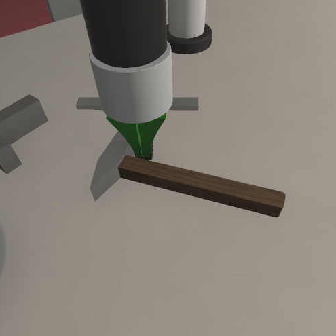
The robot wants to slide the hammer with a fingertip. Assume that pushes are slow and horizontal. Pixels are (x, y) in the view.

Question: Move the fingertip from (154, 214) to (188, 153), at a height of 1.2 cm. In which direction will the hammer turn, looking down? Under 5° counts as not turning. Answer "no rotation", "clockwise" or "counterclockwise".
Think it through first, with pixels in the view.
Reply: In the view, it goes mostly up.
The center of mass is at (123, 163).
The push's line passes right of the center of mass.
Pushing up, right of the center of mass, turns it counterclockwise.
Answer: counterclockwise
